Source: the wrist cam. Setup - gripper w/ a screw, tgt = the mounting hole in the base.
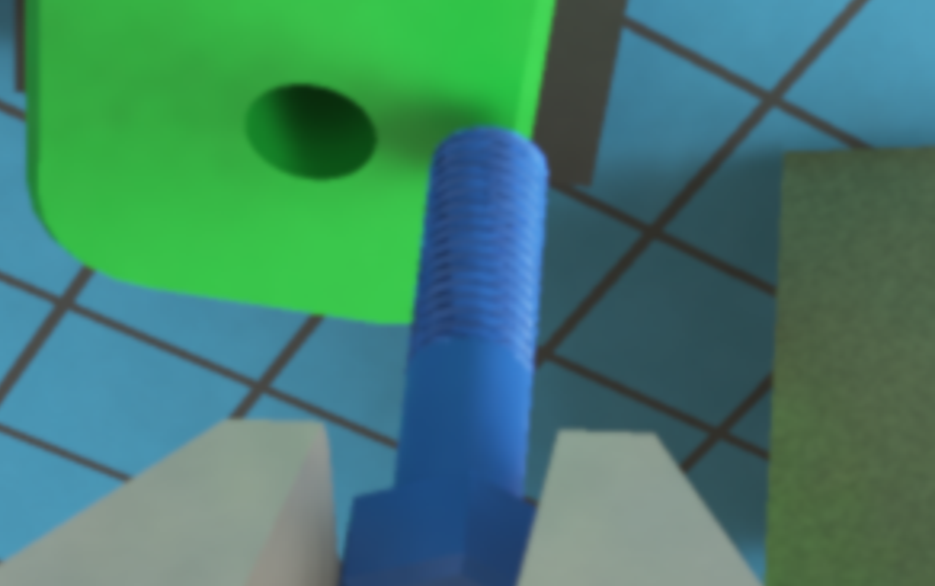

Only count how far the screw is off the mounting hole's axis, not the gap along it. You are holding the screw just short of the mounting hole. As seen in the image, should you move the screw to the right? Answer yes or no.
No
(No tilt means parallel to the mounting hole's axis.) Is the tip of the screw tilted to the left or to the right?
The tip is tilted to the left.
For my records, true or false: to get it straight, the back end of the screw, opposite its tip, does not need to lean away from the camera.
False
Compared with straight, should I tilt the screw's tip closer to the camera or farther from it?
Closer to the camera.
